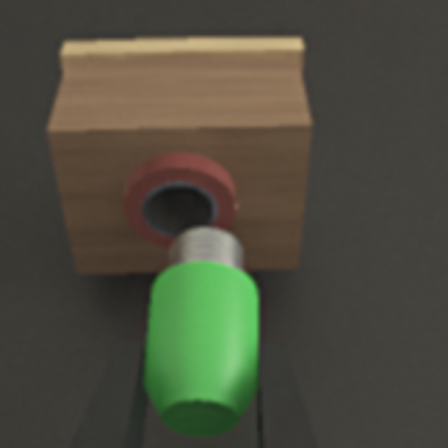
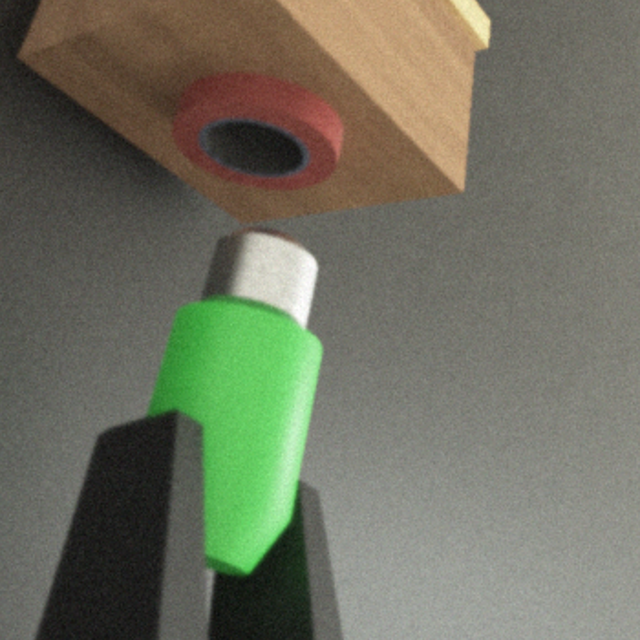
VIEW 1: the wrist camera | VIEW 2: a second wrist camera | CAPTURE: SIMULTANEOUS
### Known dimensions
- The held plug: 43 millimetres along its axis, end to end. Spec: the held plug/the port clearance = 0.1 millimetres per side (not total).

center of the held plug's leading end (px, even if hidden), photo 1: (206, 246)
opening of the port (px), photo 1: (179, 210)
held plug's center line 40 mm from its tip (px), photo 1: (200, 406)
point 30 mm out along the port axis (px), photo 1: (177, 312)
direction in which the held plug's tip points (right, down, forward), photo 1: [-0.02, -0.66, 0.75]
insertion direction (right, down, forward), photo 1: [-0.06, -0.66, 0.75]
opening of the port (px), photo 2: (253, 149)
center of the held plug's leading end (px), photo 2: (269, 244)
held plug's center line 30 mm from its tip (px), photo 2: (219, 452)
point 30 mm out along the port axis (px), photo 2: (209, 339)
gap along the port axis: 13 mm
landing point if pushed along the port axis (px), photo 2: (285, 166)
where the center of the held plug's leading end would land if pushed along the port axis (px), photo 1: (206, 204)
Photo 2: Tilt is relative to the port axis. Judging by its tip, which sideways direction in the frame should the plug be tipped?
Left
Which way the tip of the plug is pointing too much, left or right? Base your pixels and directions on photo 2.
It points too much to the right.
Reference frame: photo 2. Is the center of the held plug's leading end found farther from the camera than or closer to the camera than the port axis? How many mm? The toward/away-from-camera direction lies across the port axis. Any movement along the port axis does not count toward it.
farther, 3 mm
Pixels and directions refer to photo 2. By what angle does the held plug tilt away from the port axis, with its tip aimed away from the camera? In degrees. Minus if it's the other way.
2
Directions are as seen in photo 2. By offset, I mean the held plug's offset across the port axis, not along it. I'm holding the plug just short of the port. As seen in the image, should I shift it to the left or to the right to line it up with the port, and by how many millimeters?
To the left, 5 mm
